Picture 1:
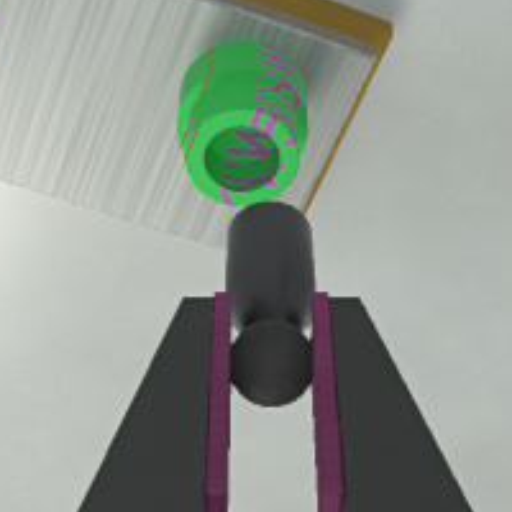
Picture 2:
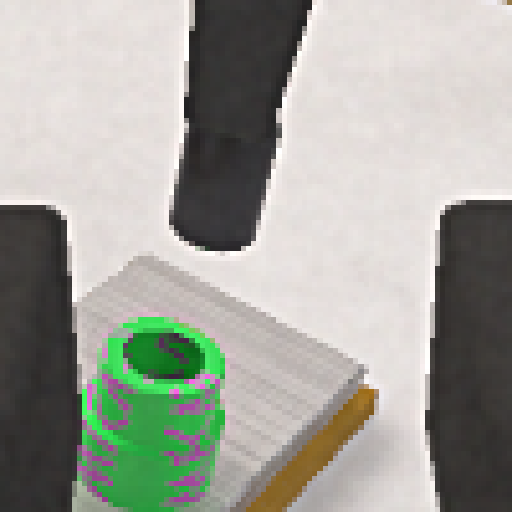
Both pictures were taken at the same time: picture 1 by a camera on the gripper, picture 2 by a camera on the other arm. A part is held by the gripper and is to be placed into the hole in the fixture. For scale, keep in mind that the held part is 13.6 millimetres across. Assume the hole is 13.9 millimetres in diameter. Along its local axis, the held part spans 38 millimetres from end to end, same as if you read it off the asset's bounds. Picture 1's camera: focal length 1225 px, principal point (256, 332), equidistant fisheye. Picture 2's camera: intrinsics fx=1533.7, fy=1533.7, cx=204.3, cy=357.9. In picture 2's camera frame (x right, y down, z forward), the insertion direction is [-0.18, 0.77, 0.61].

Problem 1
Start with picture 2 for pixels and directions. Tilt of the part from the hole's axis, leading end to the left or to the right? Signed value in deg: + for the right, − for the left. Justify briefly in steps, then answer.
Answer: Leading end at (212, 227)
10 mm back along its center line: (224, 171)
If it were straight, that would be at (224, 171)
The difference has a component of 0.0 px to the right
At about 6.82 px/mm, that's 0.0 / 6.82 = 0.0 mm
Its tail end leans asin(0.0 / 10) = 0° that way
Final answer: 0

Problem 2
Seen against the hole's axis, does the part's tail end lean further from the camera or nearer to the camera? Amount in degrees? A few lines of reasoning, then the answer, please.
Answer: Leading end at (212, 227)
10 mm back along its center line: (224, 171)
If it were straight, that would be at (224, 171)
The difference has a component of 0.0 px nearer to the camera
At about 3.53 px/mm, that's 0.0 / 3.53 = 0.0 mm
Its tail end leans asin(0.0 / 10) = 0° that way
Final answer: 0°

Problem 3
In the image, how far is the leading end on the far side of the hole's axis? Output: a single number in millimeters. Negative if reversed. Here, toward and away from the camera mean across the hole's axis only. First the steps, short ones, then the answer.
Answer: Picture 2: leading end at (212, 227), hole at (164, 355)
Picture 1: leading end at (269, 235), hole at (241, 159)
Let g be the gap along the axis, d the offset away from picture 2's camera, and s the offset to the right in picture 2
s ≈ 3.1 mm
In picture 2 it looks 20.3 mm out along the axis: 0.79 g + 0.62 d = 20.3
In picture 1 it looks 4.6 mm across the axis (right is positive): -1.0 d - 0.1 s = 4.6
Solving: g = 29.5 mm, d = -4.9 mm
Final answer: -4.9
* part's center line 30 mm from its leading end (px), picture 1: (271, 356)
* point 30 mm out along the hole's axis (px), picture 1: (240, 254)
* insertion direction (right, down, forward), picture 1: [0.00, -0.62, 0.78]
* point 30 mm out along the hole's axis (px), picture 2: (196, 204)
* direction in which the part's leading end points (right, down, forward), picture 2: [-0.18, 0.77, 0.61]
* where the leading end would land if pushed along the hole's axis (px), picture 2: (179, 377)
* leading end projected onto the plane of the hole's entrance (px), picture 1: (268, 142)
